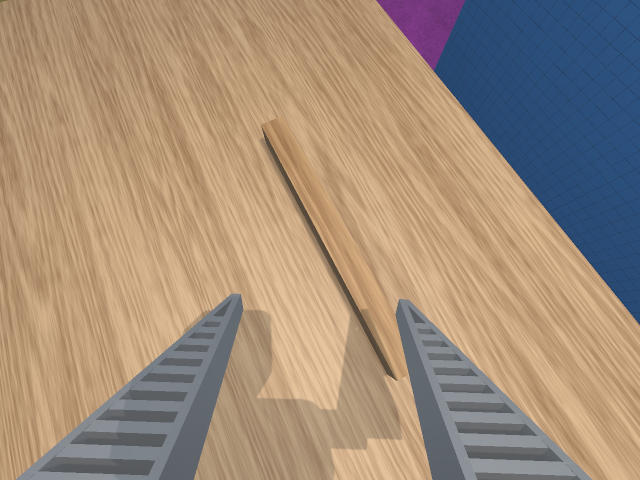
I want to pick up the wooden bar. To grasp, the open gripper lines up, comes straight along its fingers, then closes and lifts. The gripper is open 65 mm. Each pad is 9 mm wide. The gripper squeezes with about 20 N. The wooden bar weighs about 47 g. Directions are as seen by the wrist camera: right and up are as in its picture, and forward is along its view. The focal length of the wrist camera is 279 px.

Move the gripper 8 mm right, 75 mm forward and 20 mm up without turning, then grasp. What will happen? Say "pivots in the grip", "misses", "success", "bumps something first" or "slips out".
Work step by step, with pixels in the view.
Open fingertips: [284, 248] and [379, 252]
Their height above the table: 8 mm
Way in: clear.
The fingers overlap it by 30 mm from their tips.
Width at the pads: 35 mm
Once gripped, the pads press on it head-on.
Weight: about 47 g
Center of mass: [330, 234]
The pads can hold that.
Answer: success

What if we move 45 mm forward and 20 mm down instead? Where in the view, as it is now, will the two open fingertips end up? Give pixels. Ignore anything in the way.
[263, 319] and [375, 323]

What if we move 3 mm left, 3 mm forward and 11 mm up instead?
[237, 273] and [388, 278]

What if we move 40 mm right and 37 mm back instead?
[346, 330] and [573, 338]

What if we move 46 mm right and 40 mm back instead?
[369, 333] and [606, 342]
